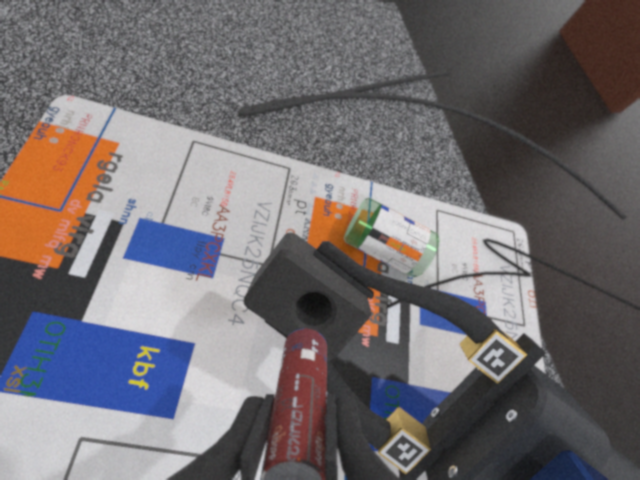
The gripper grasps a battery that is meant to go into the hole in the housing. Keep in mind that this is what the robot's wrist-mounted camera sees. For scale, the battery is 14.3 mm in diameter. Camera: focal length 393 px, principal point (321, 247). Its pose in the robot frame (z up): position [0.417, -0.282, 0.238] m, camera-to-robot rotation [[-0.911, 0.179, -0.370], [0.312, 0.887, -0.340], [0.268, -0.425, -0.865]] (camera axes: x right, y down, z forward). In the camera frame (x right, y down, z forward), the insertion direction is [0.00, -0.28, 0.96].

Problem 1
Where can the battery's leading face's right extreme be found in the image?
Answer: (326, 347)
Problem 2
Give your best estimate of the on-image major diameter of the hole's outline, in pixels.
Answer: 38
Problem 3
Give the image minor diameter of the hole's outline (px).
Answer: 34
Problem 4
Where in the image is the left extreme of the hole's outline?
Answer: (294, 309)
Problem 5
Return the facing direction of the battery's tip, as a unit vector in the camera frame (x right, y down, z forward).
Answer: [0.02, -0.36, 0.93]
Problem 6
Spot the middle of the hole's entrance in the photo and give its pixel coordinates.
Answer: (313, 310)
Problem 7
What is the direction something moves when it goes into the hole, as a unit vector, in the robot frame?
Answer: [-0.40, -0.57, -0.71]
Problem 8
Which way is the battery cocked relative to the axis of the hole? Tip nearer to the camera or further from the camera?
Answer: nearer
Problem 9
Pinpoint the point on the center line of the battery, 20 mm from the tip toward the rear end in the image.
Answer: (301, 387)
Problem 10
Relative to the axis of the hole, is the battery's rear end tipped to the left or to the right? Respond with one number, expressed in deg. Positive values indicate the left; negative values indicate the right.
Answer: 1
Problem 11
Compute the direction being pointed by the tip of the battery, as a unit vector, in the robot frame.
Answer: [-0.43, -0.63, -0.65]
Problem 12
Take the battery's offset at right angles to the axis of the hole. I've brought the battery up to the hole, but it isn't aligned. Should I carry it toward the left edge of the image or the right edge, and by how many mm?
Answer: The right edge, 2.2 mm
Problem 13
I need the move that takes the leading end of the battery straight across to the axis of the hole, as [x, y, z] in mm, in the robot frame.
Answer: [-2.1, 0.0, 1.2]
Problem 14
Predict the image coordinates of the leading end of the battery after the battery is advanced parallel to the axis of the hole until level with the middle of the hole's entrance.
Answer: (308, 313)
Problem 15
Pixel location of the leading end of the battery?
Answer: (305, 346)
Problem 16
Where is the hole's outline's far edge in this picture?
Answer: (312, 327)
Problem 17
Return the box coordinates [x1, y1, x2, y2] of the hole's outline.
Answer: [294, 293, 332, 327]
